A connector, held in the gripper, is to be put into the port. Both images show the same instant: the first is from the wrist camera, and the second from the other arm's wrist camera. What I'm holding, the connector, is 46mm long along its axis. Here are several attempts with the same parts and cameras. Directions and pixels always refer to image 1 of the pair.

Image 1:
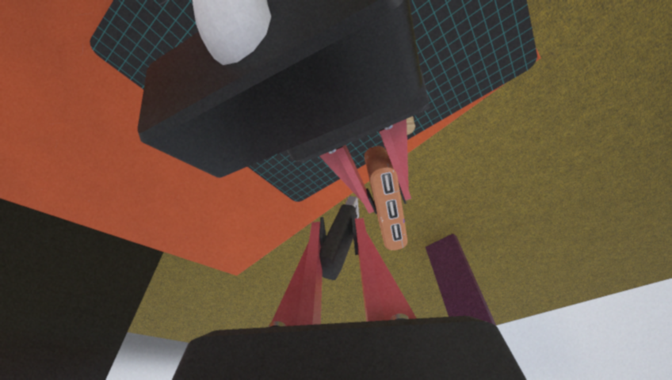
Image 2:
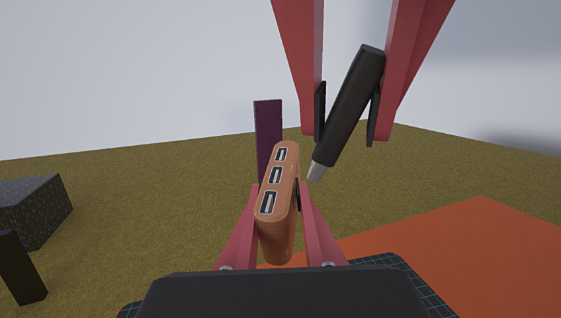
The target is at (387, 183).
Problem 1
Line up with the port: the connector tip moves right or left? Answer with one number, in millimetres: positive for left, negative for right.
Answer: -23
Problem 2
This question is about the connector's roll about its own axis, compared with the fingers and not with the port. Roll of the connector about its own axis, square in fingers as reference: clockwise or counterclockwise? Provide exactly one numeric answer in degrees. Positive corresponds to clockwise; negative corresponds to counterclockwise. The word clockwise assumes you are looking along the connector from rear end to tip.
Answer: -1
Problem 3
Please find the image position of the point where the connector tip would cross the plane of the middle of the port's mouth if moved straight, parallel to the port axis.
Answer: (351, 185)
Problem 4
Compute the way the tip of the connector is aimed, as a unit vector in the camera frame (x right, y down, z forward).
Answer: [0.34, -0.58, 0.74]
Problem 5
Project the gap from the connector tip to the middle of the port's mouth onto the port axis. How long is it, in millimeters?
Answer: 25 mm

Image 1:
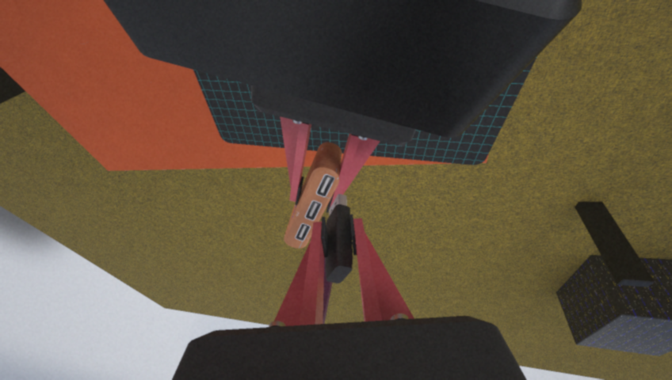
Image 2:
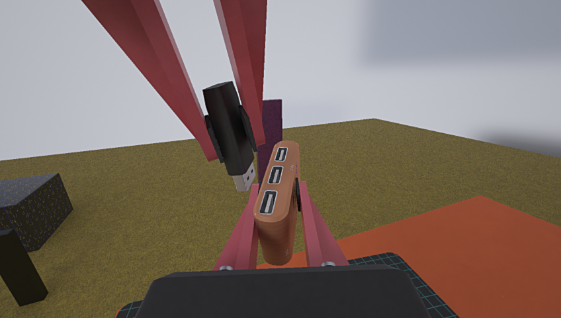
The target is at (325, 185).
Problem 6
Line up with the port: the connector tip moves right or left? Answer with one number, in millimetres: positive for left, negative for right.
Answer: 9
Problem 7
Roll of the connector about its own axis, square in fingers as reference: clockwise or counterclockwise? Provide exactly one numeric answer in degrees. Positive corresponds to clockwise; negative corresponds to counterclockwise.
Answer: 28
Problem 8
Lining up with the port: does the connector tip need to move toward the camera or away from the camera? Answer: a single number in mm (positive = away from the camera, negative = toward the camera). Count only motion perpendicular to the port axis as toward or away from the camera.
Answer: -3
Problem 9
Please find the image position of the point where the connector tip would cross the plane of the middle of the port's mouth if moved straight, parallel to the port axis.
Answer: (338, 191)
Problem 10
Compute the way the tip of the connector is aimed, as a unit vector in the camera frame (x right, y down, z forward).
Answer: [0.02, -0.70, 0.72]
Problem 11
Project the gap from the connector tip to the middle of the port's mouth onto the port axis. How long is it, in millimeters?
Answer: 12 mm
